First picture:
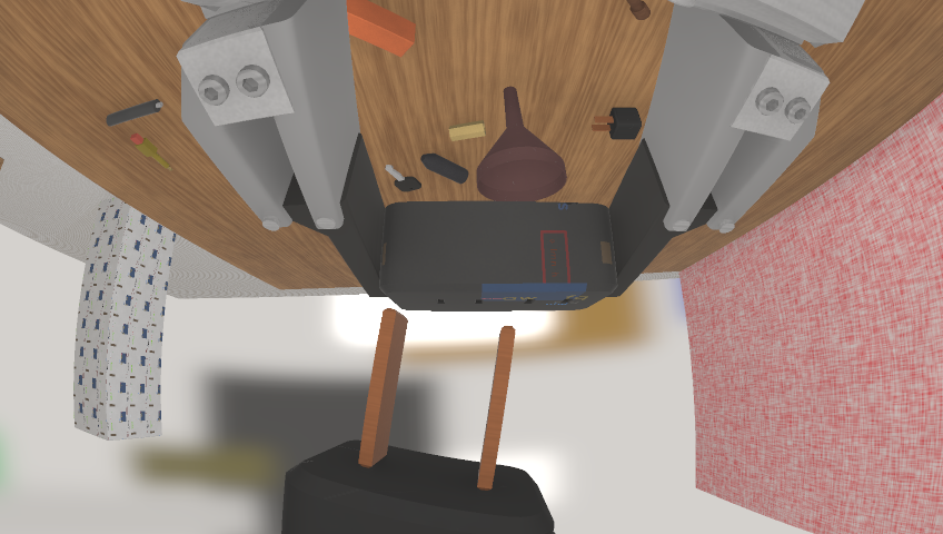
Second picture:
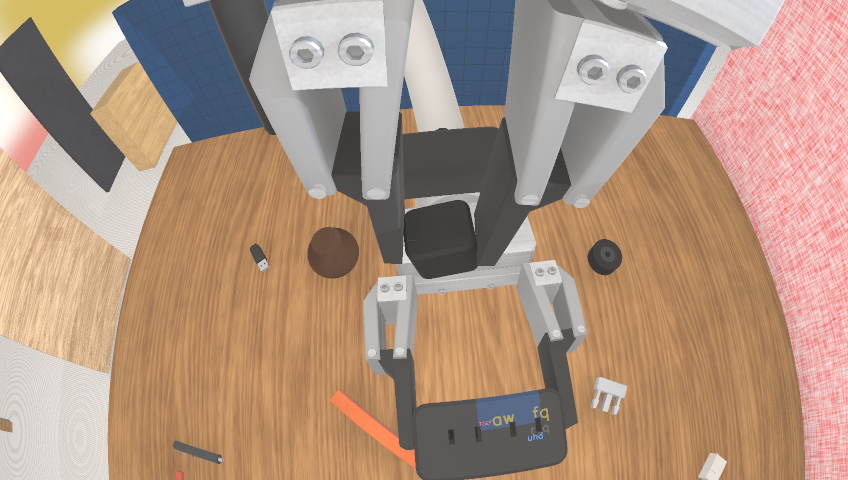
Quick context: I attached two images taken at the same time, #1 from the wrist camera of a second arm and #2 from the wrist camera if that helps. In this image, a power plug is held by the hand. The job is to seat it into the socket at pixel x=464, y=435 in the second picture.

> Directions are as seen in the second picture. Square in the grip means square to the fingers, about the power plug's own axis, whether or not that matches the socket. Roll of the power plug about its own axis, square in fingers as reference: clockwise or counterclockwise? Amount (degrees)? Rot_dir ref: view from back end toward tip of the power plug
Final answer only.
8° counterclockwise
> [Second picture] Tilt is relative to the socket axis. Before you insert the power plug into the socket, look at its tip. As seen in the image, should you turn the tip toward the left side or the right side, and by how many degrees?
The left side, 8 degrees
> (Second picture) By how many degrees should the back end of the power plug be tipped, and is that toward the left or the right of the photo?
8°, toward the right.
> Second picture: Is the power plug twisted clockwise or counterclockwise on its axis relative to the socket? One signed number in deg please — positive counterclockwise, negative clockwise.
2
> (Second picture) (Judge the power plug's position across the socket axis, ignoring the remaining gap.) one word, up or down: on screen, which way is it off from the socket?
up
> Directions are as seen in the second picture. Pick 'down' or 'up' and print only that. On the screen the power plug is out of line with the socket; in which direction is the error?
up
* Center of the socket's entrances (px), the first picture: (459,301)
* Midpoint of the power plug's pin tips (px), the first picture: (451,320)
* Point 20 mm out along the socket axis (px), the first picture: (459,362)
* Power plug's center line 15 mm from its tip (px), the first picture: (430,451)
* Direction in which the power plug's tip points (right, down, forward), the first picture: [0.15, -0.95, 0.26]
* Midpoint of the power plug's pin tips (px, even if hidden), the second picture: (452,267)
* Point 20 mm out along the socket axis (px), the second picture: (466,440)
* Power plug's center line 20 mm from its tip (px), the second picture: (446,250)
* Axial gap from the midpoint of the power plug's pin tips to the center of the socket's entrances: 16.7 mm
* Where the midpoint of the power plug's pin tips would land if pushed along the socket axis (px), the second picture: (452,279)
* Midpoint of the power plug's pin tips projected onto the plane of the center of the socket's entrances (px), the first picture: (453,186)
